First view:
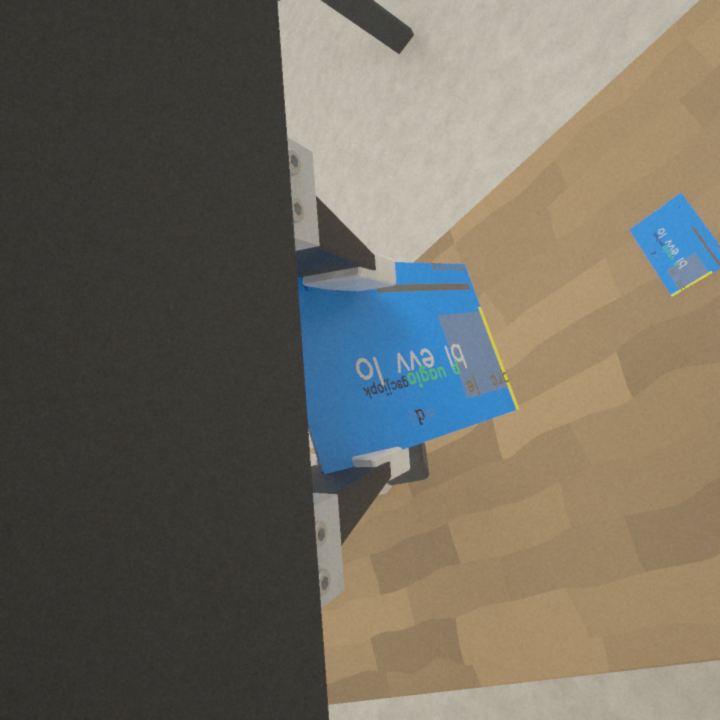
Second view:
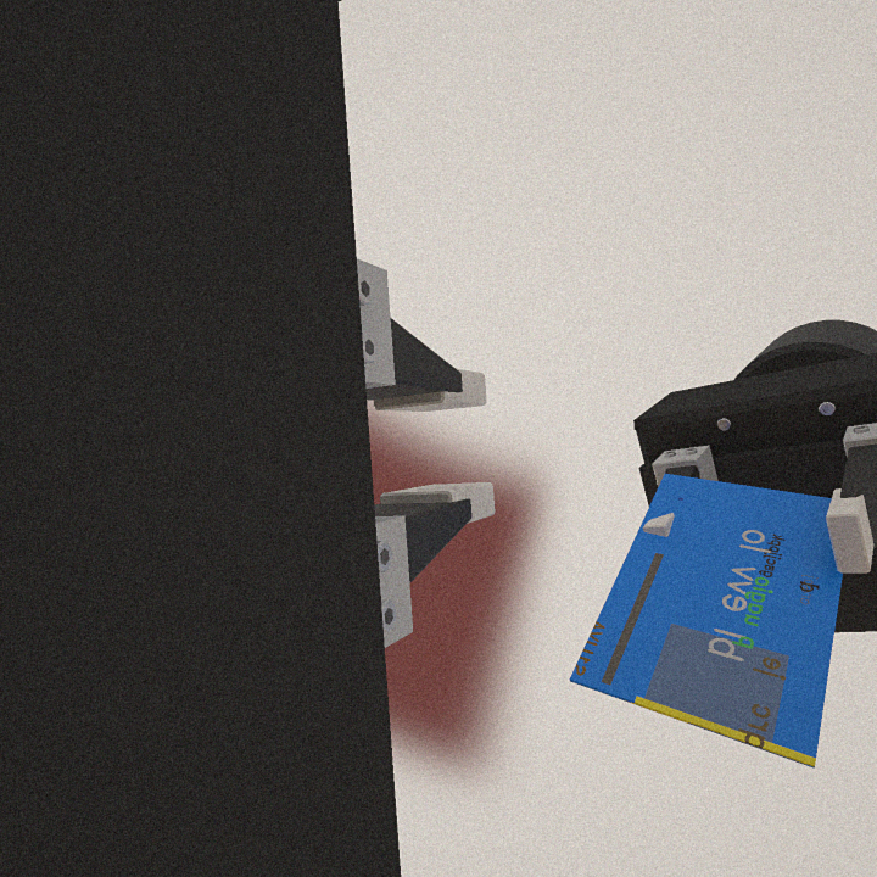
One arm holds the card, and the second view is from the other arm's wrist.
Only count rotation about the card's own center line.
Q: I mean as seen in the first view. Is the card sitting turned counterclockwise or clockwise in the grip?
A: counterclockwise

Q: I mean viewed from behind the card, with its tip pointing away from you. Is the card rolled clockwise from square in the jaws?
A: no
